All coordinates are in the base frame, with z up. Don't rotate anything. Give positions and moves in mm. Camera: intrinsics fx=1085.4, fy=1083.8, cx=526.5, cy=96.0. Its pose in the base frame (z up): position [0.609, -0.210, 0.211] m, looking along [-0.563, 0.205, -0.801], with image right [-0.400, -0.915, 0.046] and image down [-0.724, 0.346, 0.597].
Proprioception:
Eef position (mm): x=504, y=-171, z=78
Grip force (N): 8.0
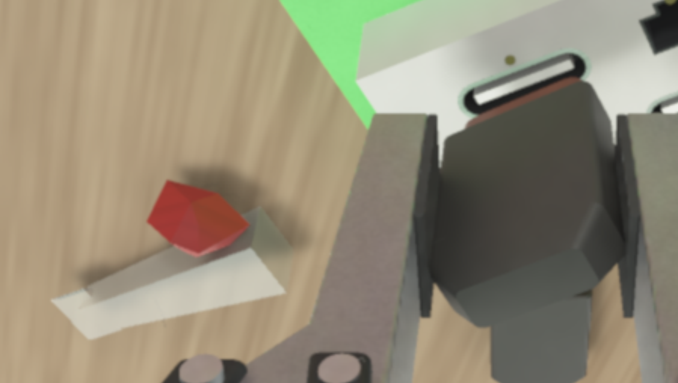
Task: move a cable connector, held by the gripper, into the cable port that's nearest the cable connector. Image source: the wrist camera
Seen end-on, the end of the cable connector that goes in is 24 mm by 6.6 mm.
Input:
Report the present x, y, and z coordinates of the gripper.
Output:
x=504, y=-171, z=78
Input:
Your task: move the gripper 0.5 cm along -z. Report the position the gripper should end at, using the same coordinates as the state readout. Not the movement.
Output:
x=504, y=-171, z=73
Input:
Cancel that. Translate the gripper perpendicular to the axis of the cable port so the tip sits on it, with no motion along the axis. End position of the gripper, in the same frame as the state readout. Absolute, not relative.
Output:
x=502, y=-170, z=78
